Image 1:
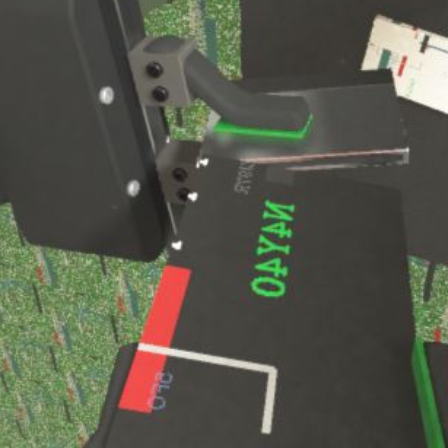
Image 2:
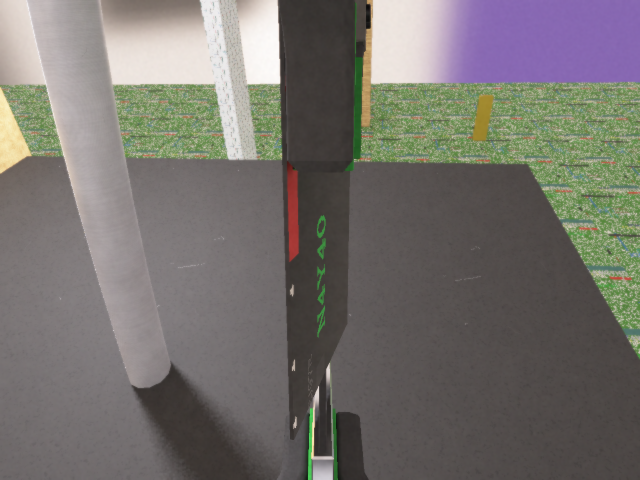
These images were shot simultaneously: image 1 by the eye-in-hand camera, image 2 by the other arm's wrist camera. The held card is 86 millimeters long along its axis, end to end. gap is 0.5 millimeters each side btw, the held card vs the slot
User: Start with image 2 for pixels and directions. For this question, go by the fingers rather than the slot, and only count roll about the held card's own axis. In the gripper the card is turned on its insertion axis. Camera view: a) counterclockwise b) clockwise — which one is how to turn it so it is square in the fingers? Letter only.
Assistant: a

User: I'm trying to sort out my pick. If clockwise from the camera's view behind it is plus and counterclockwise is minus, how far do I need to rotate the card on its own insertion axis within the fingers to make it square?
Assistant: -9°

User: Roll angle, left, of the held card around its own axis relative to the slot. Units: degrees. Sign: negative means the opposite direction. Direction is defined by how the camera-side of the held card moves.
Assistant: 15

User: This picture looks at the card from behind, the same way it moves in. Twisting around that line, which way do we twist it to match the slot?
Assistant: Counterclockwise.

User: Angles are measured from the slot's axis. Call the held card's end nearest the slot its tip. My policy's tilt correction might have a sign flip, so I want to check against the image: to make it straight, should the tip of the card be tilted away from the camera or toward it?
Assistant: The tip should be tilted toward the camera.

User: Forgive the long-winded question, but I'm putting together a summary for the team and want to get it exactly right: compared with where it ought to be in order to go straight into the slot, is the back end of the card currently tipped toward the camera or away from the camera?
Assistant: Toward

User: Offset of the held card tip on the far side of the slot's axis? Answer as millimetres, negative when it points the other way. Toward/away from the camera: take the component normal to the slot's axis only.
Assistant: 0.0
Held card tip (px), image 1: (301, 172)
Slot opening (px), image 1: (301, 163)
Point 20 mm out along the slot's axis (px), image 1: (300, 212)
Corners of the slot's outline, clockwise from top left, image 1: (203, 167), (402, 154), (402, 160), (204, 172)
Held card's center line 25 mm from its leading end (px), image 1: (294, 236)
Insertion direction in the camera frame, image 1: [0.04, -0.51, 0.86]
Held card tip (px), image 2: (324, 370)
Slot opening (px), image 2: (322, 380)
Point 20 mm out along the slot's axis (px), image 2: (322, 313)
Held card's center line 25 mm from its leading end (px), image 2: (324, 285)
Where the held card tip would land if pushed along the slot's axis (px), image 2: (324, 380)
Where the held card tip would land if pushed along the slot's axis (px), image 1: (301, 165)
